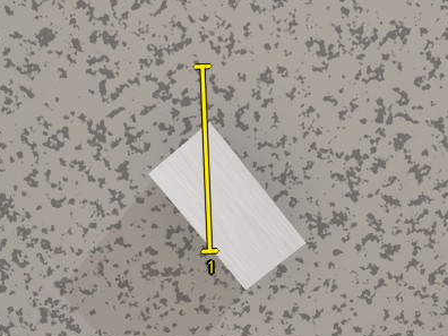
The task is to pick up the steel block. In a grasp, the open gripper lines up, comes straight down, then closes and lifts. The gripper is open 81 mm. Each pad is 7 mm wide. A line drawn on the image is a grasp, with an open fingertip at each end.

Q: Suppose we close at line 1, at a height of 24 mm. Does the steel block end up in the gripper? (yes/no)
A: no
